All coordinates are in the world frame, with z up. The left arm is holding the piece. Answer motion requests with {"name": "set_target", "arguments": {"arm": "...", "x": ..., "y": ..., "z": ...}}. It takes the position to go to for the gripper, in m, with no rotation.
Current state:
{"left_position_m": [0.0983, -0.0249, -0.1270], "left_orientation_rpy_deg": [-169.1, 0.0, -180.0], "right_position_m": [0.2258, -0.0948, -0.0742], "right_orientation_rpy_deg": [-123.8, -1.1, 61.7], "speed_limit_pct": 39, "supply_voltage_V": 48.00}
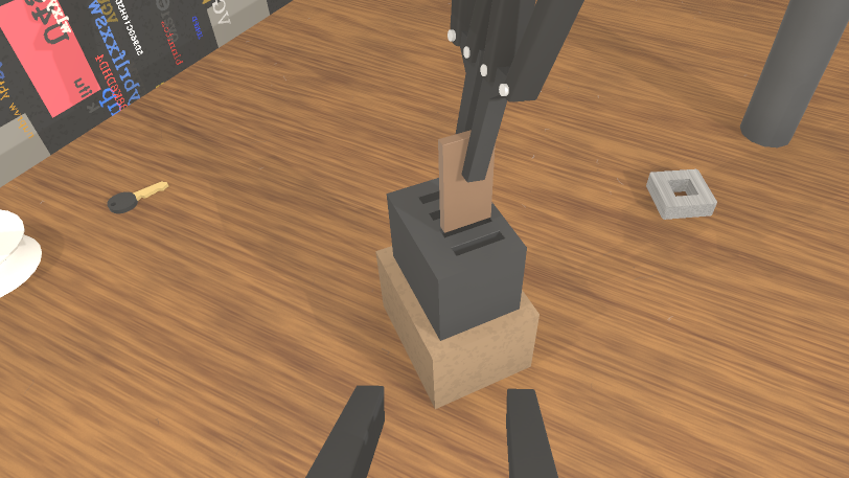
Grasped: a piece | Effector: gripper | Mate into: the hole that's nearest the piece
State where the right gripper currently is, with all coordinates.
[0.2258, -0.0948, -0.0742]
